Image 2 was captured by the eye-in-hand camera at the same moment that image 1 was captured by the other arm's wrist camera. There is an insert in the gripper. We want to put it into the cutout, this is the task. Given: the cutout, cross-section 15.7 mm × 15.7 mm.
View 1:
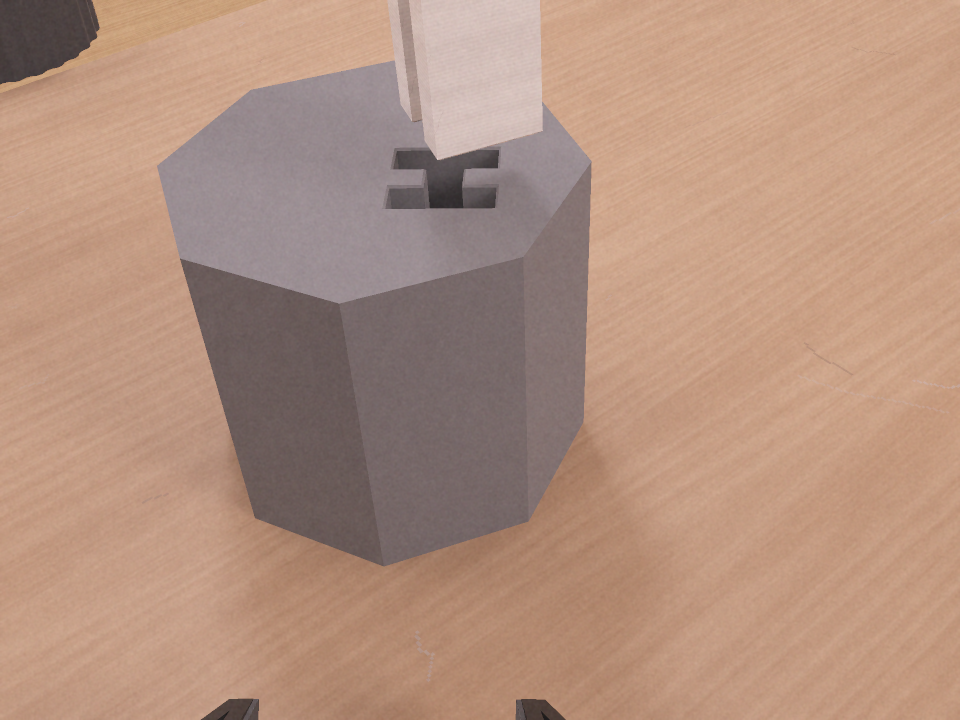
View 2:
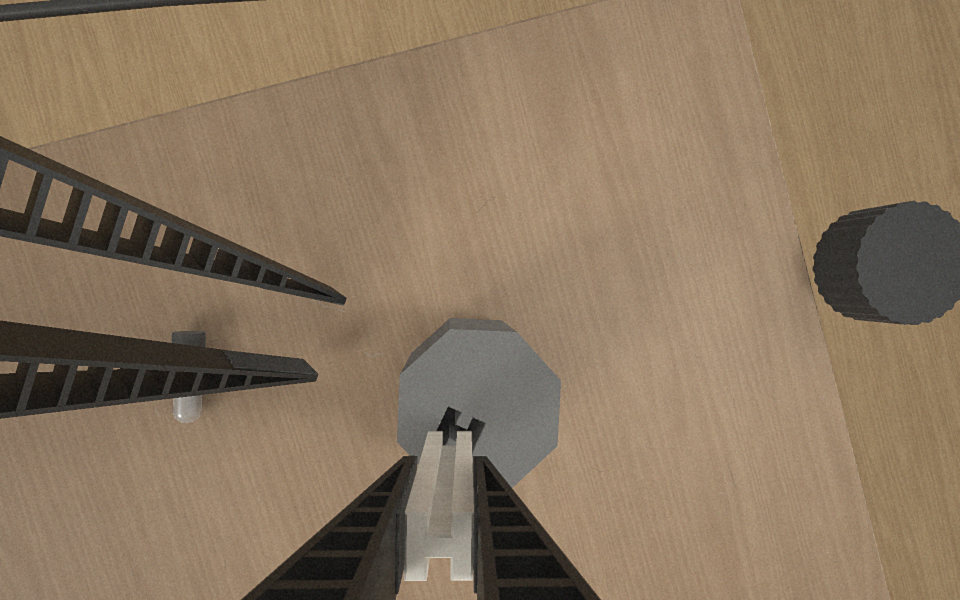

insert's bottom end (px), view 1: [470, 120]
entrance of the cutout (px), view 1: [443, 176]
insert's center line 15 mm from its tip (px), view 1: [462, 20]
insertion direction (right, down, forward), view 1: [0.04, 0.74, 0.67]
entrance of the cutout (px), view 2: [458, 433]
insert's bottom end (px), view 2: [449, 452]
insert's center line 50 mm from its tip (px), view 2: [442, 514]
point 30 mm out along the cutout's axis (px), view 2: [459, 463]
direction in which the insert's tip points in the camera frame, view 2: [-0.04, 0.00, 1.00]
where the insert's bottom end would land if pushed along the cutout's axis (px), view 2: [449, 443]
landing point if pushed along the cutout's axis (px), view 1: [473, 181]

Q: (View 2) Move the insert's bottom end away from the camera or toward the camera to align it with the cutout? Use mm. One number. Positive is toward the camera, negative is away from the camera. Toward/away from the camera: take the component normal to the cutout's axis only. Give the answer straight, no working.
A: 3.4

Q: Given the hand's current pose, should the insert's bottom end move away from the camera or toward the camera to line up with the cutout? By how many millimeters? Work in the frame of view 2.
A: toward, 3.4 mm

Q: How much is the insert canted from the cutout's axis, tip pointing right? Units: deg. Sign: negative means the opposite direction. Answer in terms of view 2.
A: 2

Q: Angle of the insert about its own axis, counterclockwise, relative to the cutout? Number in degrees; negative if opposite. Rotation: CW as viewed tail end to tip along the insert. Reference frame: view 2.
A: 24

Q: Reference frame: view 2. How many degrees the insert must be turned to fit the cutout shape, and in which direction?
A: 24° clockwise

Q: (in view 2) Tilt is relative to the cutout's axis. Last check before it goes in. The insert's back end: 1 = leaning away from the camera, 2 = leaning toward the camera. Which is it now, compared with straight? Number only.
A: 2

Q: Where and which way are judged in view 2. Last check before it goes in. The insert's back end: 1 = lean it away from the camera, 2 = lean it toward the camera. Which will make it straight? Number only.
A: 1

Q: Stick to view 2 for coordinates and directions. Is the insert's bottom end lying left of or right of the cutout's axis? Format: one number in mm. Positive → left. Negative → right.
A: 3.3

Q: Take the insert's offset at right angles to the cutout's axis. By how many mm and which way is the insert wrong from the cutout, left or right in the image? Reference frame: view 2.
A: 3.3 mm left

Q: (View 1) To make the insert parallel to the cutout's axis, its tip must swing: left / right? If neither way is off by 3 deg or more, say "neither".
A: neither
